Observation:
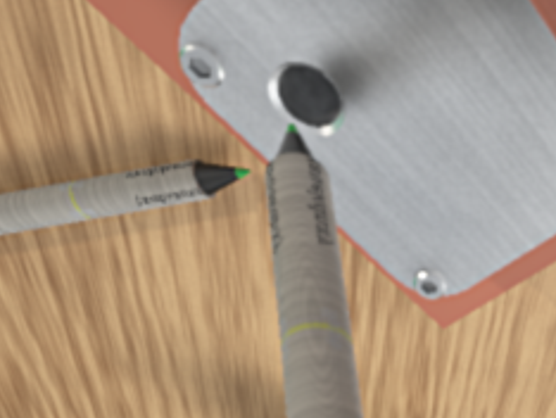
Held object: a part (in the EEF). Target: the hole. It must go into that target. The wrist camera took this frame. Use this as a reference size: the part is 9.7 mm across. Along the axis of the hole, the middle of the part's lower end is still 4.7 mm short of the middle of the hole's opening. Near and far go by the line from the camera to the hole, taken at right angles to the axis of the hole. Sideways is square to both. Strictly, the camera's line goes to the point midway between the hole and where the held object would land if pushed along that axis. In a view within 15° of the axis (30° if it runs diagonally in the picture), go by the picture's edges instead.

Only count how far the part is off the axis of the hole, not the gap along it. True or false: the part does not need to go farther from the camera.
True
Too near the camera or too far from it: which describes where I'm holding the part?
Too far from it.
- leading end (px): [291, 125]
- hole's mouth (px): [307, 100]
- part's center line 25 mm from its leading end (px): [304, 233]
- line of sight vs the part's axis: 36 degrees
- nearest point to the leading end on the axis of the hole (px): [301, 113]
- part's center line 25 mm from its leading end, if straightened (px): [250, 210]
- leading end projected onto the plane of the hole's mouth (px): [298, 111]
